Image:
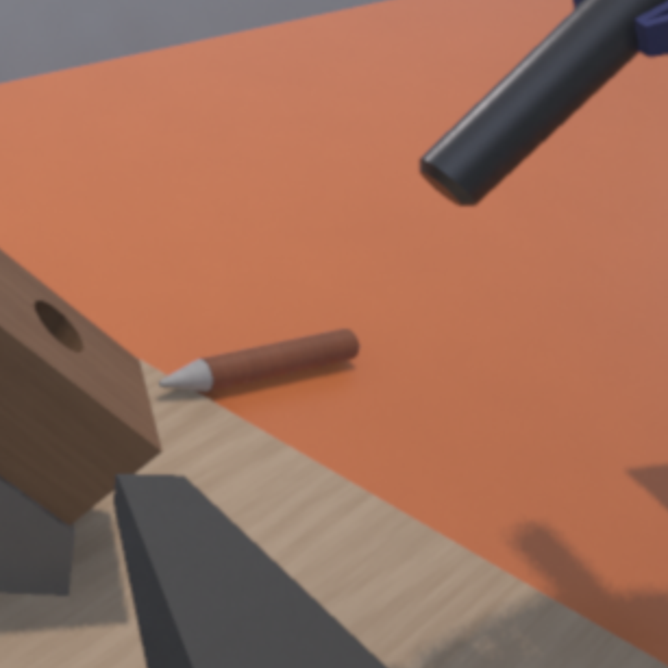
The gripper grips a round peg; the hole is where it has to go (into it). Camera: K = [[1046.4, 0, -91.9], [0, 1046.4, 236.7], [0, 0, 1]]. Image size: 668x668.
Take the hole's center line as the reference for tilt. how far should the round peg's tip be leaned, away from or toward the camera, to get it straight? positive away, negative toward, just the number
+9.3°

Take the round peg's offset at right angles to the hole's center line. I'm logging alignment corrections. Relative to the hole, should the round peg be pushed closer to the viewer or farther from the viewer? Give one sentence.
It should be pushed farther from the viewer.

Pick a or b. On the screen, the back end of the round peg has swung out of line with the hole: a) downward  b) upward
b

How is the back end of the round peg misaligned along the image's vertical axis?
Tilted up

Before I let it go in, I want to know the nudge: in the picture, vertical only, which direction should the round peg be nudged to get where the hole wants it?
Up
